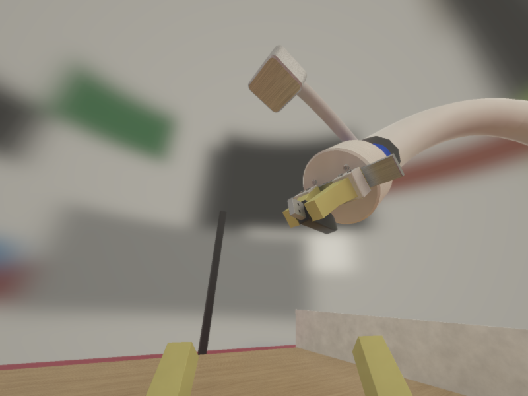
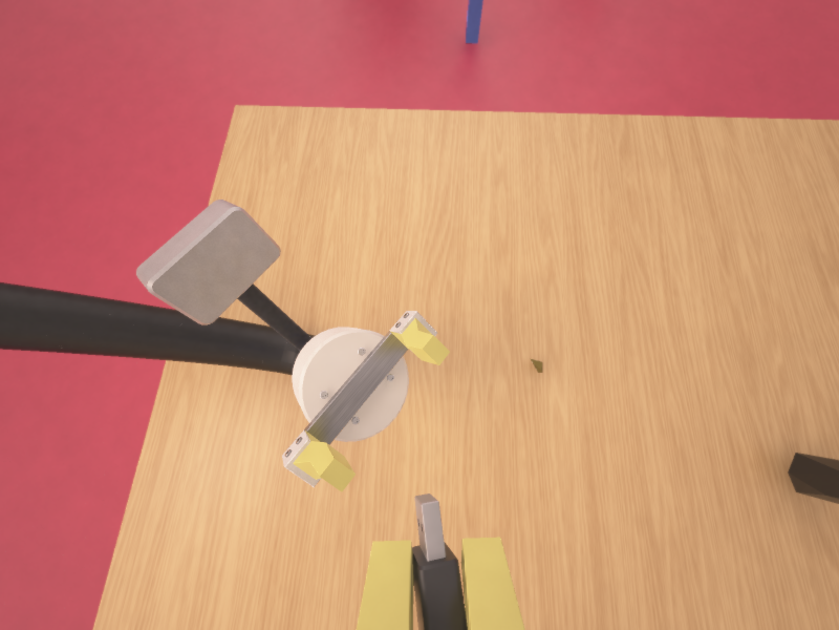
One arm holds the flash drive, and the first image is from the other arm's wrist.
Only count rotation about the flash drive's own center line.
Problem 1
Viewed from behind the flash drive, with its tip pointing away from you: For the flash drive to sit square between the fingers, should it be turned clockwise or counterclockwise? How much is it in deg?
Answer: 10.6° counterclockwise

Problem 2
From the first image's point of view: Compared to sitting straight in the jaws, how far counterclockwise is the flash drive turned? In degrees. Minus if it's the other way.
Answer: 10.6

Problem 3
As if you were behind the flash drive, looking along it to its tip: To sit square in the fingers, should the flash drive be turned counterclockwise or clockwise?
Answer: counterclockwise
